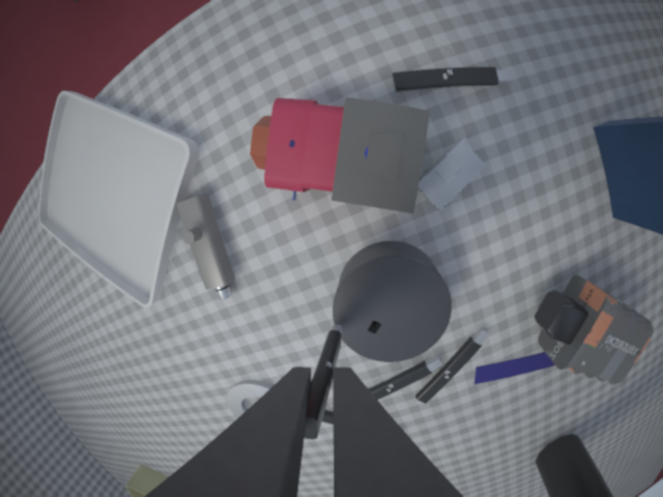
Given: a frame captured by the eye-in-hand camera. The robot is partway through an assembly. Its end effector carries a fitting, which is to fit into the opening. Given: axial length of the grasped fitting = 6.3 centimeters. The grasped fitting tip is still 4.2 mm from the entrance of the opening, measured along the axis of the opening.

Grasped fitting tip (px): (337, 330)
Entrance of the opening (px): (374, 327)
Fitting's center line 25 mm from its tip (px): (328, 360)
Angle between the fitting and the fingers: 16°
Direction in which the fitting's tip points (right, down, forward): [0.15, -0.23, 0.96]
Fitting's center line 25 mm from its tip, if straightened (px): (330, 362)
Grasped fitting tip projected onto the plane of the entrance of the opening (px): (338, 326)

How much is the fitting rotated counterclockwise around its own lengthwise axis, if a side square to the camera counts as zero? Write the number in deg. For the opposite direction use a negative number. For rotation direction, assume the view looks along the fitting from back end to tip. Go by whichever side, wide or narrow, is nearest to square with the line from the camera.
13

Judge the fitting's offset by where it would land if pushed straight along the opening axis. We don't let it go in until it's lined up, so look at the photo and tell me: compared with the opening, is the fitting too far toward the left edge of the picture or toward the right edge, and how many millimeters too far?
Toward the left edge, 17 mm

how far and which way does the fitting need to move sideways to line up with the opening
17 mm right

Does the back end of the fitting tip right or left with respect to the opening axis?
Left

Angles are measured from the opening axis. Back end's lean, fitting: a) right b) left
b

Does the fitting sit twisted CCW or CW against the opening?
It sits twisted 26° CCW.

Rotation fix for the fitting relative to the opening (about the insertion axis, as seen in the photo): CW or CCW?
CW

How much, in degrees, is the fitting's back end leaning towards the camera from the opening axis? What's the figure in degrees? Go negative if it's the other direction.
2

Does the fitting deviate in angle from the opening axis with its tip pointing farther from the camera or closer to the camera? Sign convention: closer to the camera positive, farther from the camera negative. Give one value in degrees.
-2
